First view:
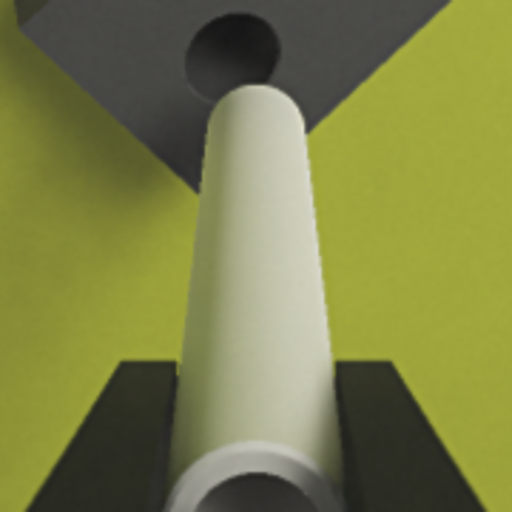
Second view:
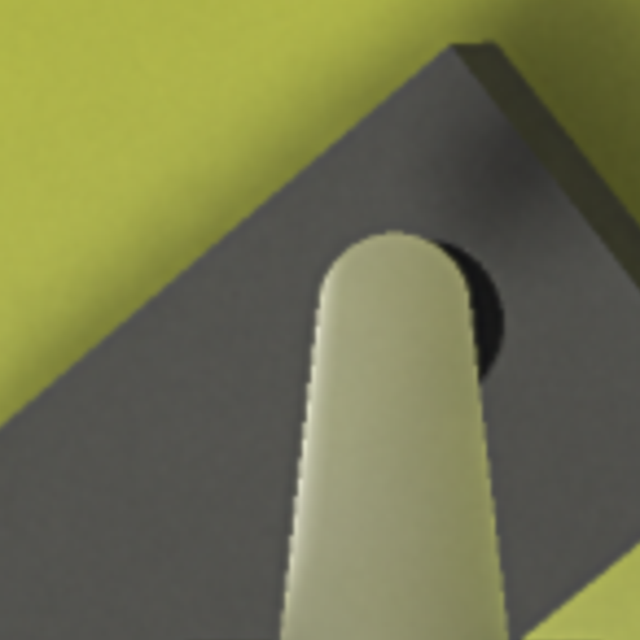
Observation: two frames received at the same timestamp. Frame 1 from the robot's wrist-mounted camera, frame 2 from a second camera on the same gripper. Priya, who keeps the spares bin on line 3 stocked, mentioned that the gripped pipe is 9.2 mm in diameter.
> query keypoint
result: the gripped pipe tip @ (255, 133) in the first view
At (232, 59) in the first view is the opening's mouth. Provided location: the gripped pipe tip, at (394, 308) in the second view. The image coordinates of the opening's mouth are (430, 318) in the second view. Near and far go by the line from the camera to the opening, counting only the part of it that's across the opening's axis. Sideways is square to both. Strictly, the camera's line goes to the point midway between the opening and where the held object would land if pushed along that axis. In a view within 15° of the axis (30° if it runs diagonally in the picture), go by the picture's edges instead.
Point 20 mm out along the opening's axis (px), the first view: (293, 177)
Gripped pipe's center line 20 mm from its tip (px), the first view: (255, 235)
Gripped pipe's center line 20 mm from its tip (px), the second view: (394, 466)
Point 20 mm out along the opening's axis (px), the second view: (337, 379)
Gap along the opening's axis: 10 mm
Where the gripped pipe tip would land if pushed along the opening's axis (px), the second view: (435, 284)
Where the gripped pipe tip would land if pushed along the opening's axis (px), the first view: (229, 79)
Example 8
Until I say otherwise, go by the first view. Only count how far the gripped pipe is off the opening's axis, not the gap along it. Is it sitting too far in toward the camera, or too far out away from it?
Too far out away from it
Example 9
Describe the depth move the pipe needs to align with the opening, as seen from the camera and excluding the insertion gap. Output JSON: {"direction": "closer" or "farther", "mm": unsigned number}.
{"direction": "closer", "mm": 2}
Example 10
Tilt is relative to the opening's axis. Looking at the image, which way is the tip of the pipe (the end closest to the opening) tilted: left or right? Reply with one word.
right
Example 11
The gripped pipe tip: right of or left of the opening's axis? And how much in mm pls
1 mm left
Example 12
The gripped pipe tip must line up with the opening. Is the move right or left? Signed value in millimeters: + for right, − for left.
1
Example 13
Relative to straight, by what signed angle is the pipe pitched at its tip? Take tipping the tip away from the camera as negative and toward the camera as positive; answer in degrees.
-17.9°
